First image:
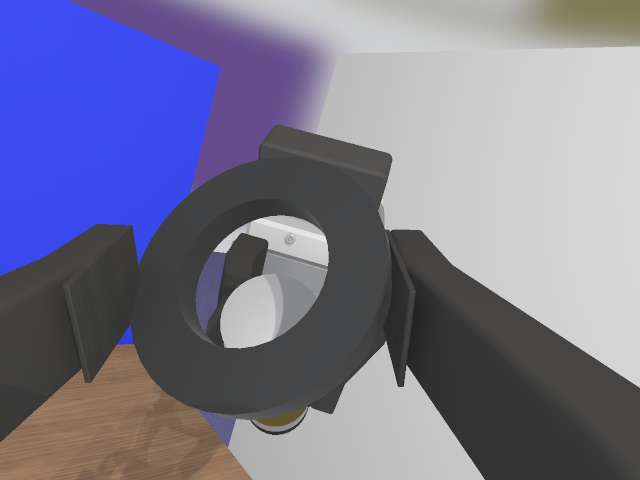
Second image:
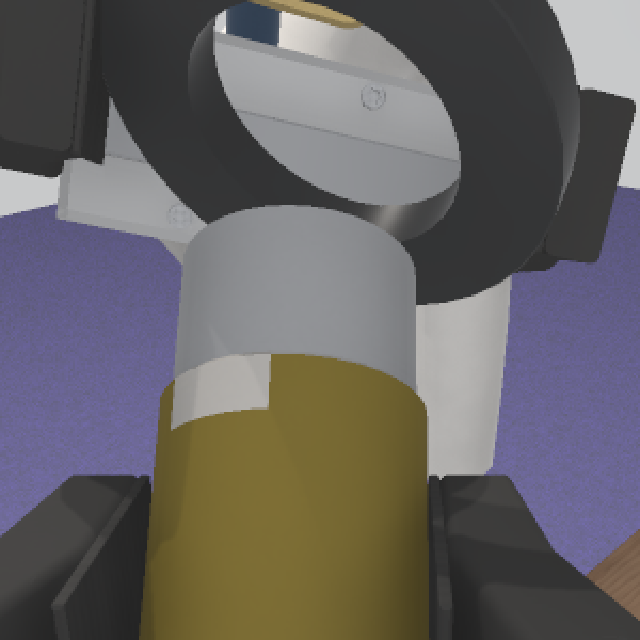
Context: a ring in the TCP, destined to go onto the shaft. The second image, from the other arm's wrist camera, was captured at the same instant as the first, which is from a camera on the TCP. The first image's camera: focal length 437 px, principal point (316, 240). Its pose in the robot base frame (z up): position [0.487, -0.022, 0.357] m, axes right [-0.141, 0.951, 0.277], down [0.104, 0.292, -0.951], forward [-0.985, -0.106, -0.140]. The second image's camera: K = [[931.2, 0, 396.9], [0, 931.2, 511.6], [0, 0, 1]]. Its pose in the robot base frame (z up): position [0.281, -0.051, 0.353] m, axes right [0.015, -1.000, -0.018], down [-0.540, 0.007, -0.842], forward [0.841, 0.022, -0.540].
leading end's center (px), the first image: (264, 281)
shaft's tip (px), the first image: (272, 320)
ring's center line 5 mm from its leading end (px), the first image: (254, 271)
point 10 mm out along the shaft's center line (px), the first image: (271, 304)
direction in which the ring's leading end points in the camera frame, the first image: [0.30, 0.47, 0.83]
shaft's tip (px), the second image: (300, 277)
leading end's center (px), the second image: (322, 137)
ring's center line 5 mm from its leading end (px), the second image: (337, 108)
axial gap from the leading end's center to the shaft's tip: 17.5 mm
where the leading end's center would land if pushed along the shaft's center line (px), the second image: (318, 268)
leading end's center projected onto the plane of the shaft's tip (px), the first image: (266, 310)
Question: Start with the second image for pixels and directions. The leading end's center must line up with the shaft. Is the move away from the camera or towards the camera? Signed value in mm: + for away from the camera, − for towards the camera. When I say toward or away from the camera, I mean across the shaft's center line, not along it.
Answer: 2.1
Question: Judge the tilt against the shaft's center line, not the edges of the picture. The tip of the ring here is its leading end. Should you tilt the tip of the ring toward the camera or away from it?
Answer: away
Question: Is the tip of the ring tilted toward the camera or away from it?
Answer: toward
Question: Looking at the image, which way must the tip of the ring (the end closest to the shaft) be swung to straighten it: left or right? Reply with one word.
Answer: right
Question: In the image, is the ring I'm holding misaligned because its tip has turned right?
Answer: No
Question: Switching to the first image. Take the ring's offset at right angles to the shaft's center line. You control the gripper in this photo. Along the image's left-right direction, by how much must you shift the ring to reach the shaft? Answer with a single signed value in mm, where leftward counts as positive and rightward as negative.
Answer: -1.2 mm
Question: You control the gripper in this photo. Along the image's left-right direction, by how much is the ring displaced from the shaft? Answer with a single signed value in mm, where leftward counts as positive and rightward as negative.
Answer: +1.2 mm
